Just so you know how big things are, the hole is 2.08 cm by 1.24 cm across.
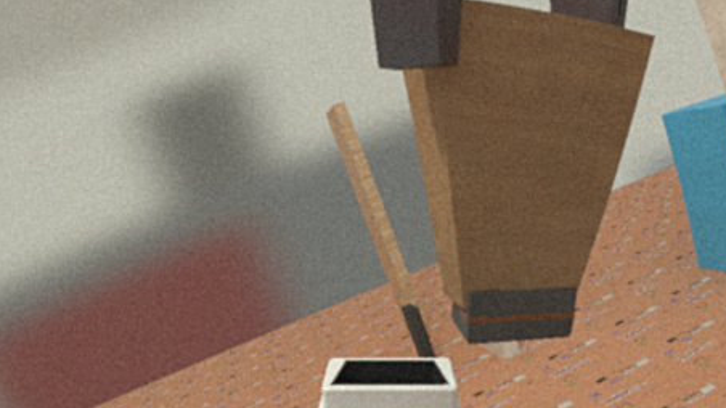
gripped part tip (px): (506, 330)
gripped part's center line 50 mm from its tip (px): (525, 42)
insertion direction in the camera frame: [0.01, 0.96, 0.27]
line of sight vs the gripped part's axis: 72 degrees
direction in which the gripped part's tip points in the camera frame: [-0.03, 0.96, 0.29]
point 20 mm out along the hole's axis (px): (389, 263)
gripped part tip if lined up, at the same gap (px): (389, 329)
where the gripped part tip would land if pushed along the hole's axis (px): (503, 372)
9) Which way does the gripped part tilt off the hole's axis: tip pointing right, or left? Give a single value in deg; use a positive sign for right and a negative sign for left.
-2
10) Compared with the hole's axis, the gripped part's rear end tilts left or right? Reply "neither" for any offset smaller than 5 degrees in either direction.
neither
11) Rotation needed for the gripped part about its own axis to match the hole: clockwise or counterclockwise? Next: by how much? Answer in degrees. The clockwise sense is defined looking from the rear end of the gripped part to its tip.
clockwise, 15 degrees
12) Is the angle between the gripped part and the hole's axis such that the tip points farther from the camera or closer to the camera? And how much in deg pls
farther, 1 degree
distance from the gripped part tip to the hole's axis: 2.1 cm
